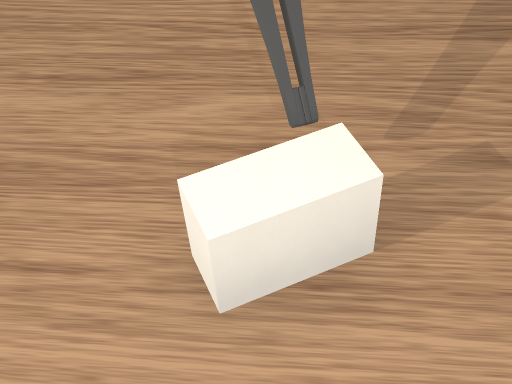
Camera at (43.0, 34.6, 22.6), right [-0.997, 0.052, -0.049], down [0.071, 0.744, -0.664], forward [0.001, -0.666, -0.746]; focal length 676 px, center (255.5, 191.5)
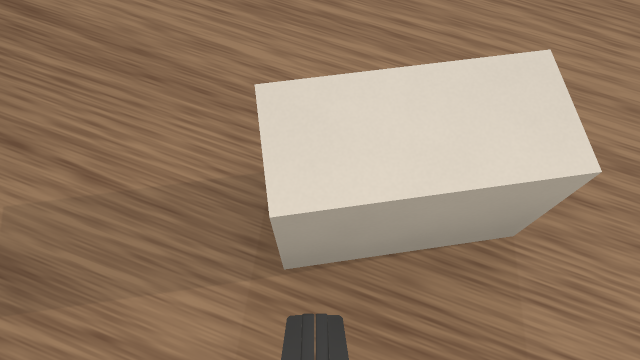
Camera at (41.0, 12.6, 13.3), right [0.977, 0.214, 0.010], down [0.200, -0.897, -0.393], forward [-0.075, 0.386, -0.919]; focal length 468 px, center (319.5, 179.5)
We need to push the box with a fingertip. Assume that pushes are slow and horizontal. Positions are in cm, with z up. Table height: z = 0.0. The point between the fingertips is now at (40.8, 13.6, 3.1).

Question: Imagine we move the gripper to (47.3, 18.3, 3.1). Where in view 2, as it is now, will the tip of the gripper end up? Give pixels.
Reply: (625, 185)

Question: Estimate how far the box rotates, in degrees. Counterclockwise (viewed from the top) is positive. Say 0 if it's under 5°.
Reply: 0

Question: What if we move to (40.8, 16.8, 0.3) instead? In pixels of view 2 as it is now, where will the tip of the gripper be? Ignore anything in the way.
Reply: (338, 225)

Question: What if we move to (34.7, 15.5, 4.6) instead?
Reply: (46, 156)

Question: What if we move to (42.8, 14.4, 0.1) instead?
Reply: (393, 325)
